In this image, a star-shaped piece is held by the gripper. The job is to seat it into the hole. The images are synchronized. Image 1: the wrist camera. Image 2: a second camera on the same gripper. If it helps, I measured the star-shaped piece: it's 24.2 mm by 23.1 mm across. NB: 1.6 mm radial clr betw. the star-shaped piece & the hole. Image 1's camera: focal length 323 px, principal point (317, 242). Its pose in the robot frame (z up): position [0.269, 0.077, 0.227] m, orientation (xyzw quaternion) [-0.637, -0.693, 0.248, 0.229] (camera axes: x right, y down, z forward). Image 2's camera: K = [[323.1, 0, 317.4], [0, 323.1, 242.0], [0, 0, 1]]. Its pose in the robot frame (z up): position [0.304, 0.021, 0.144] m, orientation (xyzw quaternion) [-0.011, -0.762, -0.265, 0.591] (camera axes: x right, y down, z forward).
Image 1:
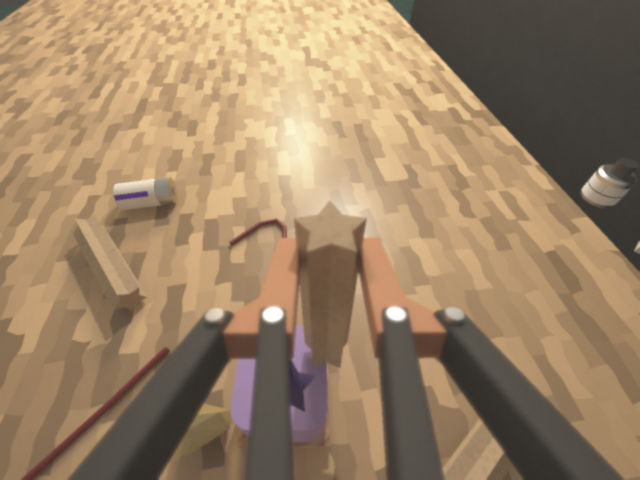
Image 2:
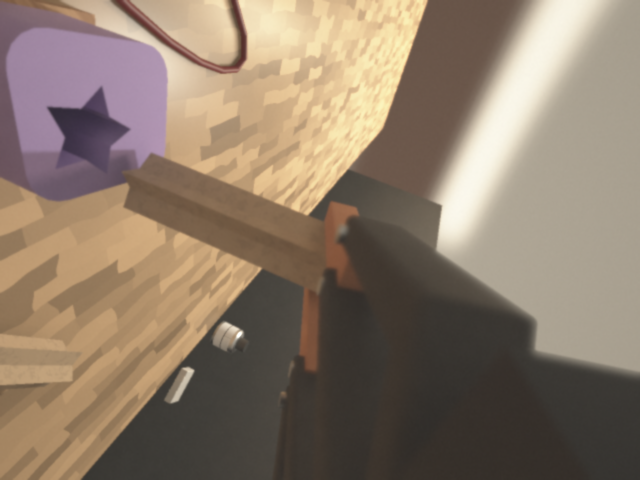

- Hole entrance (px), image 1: (288, 385)
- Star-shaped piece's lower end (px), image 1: (326, 349)
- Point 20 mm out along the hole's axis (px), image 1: (285, 373)
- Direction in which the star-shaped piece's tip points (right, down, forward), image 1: [0.00, 0.65, 0.76]
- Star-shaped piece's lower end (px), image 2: (143, 182)
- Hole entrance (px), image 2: (91, 134)
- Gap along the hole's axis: 3.8 mm
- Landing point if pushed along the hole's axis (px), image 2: (135, 179)
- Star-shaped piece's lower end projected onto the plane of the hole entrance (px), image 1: (326, 352)
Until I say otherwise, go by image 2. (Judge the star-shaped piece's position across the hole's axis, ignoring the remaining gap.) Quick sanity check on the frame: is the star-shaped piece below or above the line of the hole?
Below
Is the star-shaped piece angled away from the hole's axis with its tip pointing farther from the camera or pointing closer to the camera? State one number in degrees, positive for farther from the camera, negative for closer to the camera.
-1
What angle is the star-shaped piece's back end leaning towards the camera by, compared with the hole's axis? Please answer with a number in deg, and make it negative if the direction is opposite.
-1
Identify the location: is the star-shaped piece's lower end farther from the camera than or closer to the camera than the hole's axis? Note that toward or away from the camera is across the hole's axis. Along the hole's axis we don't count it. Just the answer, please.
Farther
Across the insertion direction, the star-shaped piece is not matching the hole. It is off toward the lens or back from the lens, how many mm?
Back from the lens, 25.9 mm.
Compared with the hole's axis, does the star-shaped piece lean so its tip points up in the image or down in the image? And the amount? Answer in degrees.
Down, 1°
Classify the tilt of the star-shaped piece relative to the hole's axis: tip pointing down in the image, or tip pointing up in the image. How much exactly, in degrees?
Down, 1°
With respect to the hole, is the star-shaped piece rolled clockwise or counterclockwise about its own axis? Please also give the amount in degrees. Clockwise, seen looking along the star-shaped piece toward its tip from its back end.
0°
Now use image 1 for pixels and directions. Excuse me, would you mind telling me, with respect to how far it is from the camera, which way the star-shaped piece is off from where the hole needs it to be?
Too far from the camera
